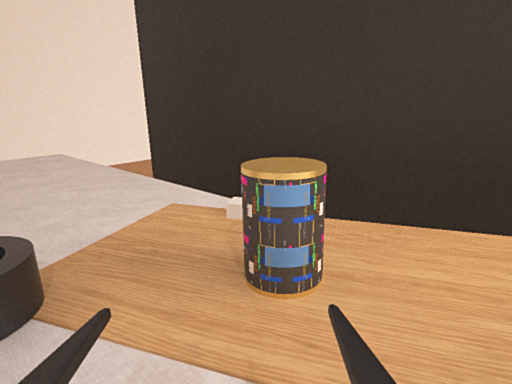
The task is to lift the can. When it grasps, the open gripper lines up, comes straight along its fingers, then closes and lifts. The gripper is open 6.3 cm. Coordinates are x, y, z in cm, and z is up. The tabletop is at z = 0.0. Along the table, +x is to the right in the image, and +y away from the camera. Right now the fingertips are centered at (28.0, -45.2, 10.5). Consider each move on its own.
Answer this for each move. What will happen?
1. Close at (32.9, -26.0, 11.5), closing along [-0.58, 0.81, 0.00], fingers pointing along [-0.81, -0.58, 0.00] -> The fingers miss it, and close on air.
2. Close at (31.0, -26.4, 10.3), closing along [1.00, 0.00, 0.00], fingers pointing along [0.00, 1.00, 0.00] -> A finger hits the can on the way in.
